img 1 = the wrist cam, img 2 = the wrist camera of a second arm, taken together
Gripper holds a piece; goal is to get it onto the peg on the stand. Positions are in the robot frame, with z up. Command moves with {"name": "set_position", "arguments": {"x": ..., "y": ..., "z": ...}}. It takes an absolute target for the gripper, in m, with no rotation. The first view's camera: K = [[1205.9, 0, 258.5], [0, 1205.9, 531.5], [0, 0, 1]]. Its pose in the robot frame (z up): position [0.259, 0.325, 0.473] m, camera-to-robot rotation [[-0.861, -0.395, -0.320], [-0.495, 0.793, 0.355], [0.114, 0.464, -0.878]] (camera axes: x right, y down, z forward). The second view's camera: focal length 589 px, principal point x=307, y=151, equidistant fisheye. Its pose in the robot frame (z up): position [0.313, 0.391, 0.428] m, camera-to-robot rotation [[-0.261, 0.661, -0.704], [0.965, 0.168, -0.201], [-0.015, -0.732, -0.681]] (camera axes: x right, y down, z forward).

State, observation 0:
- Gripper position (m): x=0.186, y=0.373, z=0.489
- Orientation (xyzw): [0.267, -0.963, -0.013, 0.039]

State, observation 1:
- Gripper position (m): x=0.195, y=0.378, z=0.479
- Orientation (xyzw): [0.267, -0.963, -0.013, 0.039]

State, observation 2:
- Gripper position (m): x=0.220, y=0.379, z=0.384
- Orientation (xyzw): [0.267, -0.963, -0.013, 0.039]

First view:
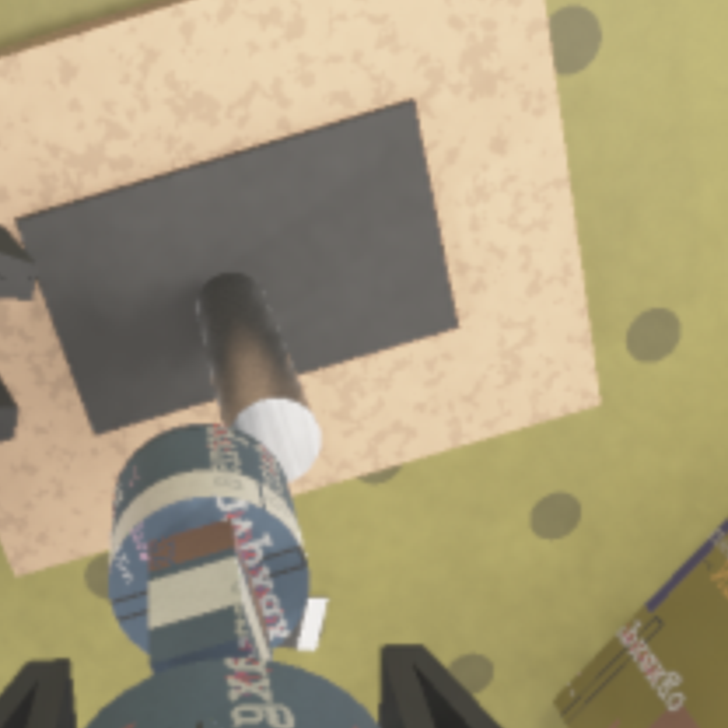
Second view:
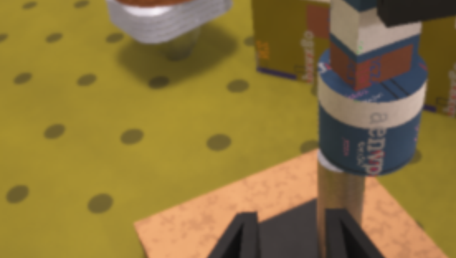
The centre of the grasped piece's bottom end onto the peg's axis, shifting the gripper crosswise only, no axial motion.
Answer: {"name": "set_position", "arguments": {"x": 0.212, "y": 0.372, "z": 0.384}}
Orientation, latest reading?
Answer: [0.267, -0.963, -0.013, 0.039]
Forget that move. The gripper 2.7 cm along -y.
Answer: {"name": "set_position", "arguments": {"x": 0.220, "y": 0.352, "z": 0.384}}
